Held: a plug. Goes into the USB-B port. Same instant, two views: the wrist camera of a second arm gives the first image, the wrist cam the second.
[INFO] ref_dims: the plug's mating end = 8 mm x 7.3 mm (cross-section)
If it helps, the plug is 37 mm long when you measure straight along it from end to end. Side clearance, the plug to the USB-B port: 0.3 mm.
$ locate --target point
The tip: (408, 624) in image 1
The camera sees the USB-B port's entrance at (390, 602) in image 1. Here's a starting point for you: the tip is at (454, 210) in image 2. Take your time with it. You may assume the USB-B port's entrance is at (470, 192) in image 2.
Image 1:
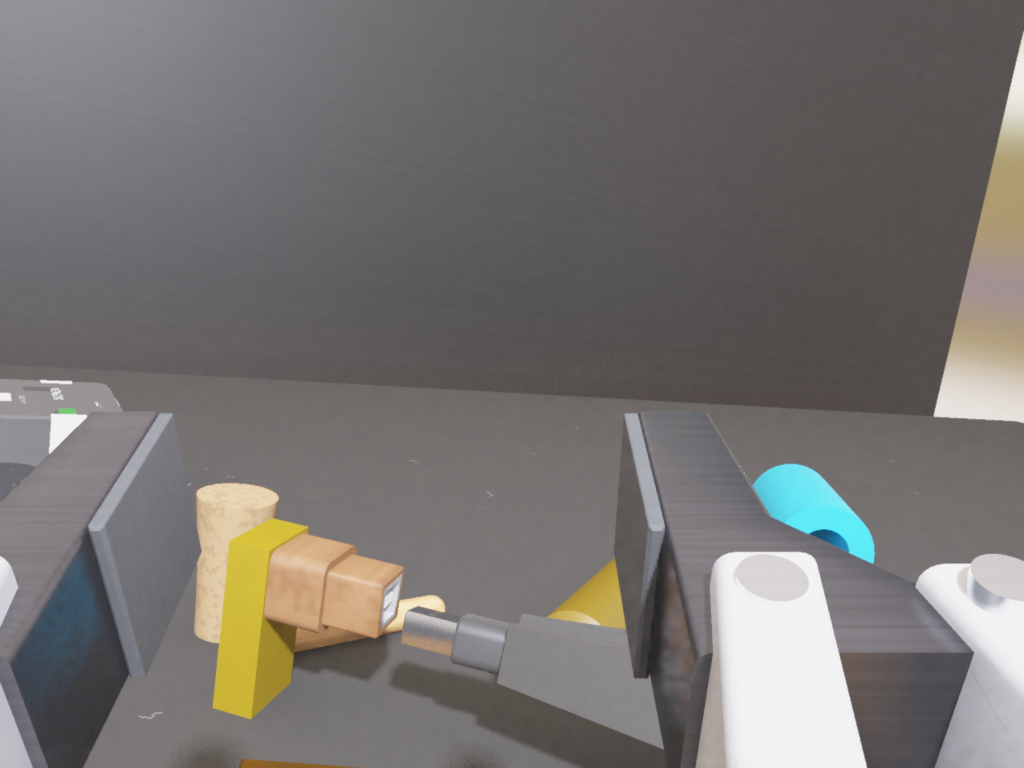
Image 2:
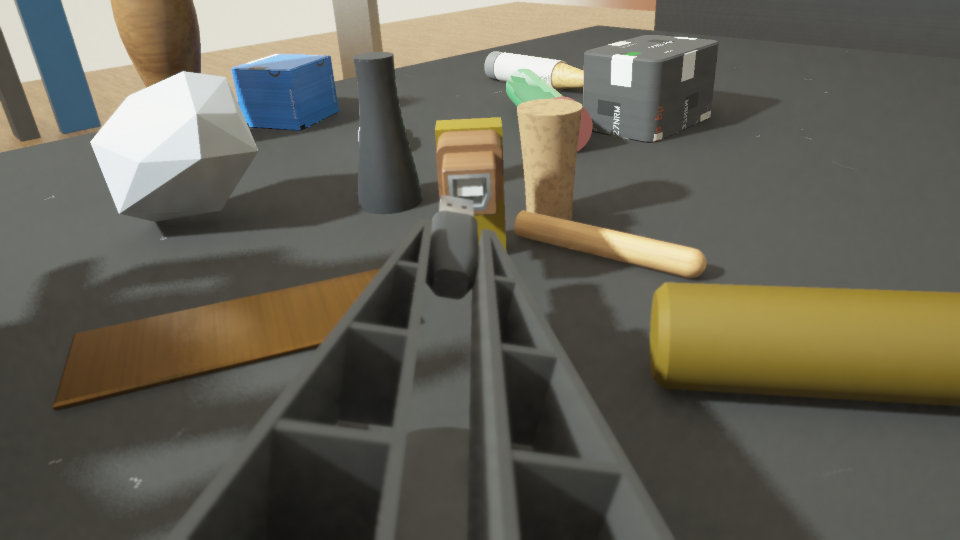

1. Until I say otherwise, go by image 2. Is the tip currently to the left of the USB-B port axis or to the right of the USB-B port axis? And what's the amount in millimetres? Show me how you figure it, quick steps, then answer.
Tip at (454, 210), USB-B port at (470, 192)
Gap along the axis ≈ 6.0 mm
Pushed straight in, it lands at (455, 201)
Its miss has a component of 14.4 px to the left
Scale that way ≈ 3.93 px/mm
Offset = 14.4 / 3.93 = 3.7 mm
Answer: 3.7 mm left
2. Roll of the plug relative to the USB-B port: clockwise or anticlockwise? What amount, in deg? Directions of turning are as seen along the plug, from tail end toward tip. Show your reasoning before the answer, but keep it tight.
Across its tip, its midline runs from (438, 208) to (470, 213)
Matched to the USB-B port, that would run from (438, 211) to (470, 210)
So it's rolled about 13° clockwise
Answer: 13° clockwise
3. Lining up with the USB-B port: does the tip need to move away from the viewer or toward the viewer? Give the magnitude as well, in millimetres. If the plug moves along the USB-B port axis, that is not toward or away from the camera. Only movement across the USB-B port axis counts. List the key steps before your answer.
Image 2: tip at (454, 210), USB-B port at (470, 192)
Image 1: tip at (408, 624), USB-B port at (390, 602)
Let g be the gap along the axis, d the offset away from image 2's camera, and s the offset to the right in image 2
s ≈ -3.7 mm
In image 2 it looks 4.5 mm out along the axis: 0.36 g + 0.93 d + 0.03 s = 4.5
In image 1 it looks 5.0 mm out along the axis: 0.96 g + 0.1 d + 0.28 s = 5.0
Solving: g = 6.0 mm, d = 2.6 mm
Answer: 2.6 mm toward
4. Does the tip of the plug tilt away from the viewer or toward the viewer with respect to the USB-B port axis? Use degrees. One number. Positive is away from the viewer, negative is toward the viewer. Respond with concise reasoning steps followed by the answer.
Tip at (454, 210)
30 mm back along its center line: (451, 267)
If it were straight, that would be at (451, 267)
The difference has a component of 0.0 px away from the viewer
At about 4.26 px/mm, that's 0.0 / 4.26 = 0.0 mm
Its tail end leans asin(0.0 / 30) = 0° that way
Answer: 0
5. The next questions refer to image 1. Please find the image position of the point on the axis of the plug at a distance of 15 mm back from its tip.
(472, 640)
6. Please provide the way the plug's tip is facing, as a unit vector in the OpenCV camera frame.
[-0.96, -0.18, 0.22]
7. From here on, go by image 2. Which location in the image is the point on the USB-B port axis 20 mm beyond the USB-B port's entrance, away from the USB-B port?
(469, 225)
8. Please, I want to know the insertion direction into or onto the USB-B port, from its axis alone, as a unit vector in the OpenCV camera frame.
[-0.01, -0.47, 0.88]
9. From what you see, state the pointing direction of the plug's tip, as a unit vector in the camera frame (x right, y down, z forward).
[-0.01, -0.47, 0.88]
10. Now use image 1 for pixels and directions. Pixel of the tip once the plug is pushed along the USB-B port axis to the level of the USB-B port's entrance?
(382, 617)
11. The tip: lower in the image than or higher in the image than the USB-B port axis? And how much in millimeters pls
3.7 mm lower
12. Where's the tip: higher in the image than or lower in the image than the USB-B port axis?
lower
